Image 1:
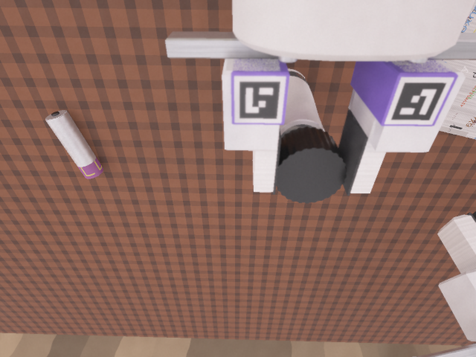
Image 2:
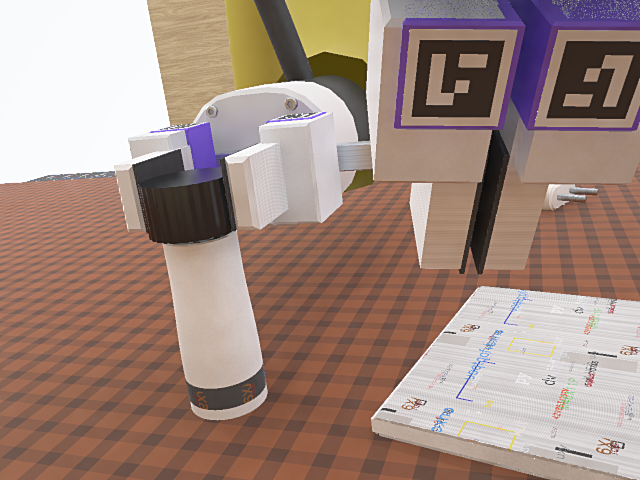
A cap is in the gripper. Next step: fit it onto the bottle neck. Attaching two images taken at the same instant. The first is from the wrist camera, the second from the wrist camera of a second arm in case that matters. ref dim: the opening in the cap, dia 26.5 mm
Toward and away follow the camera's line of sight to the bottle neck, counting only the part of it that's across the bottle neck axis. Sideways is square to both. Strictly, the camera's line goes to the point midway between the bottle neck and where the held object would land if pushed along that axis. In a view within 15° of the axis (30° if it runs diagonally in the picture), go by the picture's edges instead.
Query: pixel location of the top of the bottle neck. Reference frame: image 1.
(299,143)

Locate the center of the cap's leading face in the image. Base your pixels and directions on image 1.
(304,155)

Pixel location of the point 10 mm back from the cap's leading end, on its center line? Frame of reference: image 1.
(307,167)

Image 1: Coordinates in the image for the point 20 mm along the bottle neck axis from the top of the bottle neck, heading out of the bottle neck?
(306,169)

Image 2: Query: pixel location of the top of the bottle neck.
(199,233)

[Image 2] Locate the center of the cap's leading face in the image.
(196,229)

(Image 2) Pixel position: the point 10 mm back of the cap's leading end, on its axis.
(191,199)

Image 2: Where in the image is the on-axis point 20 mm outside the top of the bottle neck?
(188,174)

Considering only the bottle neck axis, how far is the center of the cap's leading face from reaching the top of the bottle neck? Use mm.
3 mm

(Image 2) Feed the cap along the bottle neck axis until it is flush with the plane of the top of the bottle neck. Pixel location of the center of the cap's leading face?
(198,237)

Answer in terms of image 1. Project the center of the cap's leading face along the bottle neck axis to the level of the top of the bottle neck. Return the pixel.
(303,151)

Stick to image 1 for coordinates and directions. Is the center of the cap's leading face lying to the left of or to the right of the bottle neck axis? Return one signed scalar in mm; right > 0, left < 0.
0

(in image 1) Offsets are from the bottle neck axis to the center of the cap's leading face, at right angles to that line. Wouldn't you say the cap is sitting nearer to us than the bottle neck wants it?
No

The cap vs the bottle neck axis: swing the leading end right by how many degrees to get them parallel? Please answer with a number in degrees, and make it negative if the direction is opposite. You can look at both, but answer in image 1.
0

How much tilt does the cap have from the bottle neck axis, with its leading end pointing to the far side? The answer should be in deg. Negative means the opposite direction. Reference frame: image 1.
0

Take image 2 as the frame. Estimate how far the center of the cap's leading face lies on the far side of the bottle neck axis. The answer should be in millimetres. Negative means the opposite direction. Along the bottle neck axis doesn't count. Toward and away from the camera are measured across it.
-5
